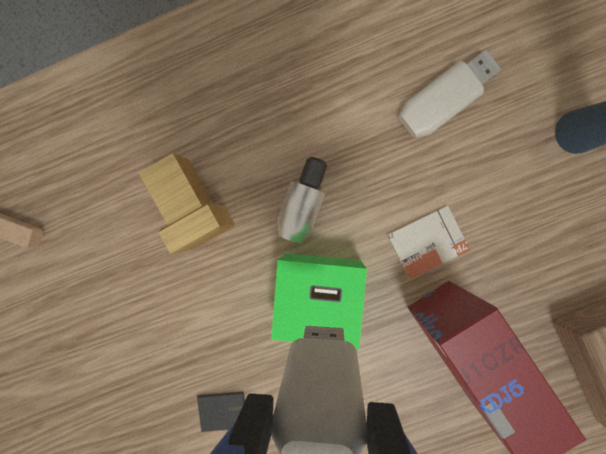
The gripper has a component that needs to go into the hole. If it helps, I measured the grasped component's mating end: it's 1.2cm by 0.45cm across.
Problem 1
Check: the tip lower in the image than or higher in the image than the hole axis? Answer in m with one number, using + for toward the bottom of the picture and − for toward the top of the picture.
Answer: 0.0033

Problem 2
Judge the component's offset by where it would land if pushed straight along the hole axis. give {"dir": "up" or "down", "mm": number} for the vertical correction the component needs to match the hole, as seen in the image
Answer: {"dir": "up", "mm": 3.3}

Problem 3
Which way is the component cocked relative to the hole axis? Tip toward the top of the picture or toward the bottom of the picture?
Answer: Up

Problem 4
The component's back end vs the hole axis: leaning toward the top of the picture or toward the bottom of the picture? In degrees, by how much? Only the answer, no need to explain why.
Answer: 6.8° down

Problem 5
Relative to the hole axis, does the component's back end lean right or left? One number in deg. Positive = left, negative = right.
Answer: 0.8

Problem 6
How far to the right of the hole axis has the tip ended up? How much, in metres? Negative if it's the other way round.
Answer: -0.0002

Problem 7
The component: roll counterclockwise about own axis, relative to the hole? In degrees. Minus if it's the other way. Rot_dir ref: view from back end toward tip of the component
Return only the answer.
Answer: 2.7

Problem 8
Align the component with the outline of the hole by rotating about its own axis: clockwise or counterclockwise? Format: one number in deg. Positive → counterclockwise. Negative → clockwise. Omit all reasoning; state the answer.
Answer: -2.7

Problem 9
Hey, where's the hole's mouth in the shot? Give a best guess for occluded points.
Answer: (325, 293)

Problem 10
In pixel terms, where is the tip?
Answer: (324, 333)

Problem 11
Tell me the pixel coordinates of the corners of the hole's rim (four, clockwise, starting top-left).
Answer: (311, 286), (340, 289), (339, 300), (310, 297)

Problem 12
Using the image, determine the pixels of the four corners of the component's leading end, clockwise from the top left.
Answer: (305, 325), (343, 327), (343, 341), (304, 338)

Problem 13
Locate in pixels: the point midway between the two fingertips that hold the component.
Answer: (319, 416)

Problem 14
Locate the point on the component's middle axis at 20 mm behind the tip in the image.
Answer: (322, 368)

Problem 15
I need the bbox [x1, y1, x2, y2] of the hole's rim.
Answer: [310, 286, 340, 300]

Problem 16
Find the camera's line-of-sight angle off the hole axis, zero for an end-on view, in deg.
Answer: 13.1

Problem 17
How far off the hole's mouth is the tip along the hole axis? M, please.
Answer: Unclear when looking along the axis: about 0.0320 to 0.0480 m. A look from the side would help.

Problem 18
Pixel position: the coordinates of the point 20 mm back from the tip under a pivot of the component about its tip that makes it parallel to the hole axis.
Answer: (323, 359)

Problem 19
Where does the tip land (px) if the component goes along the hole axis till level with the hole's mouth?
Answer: (325, 301)
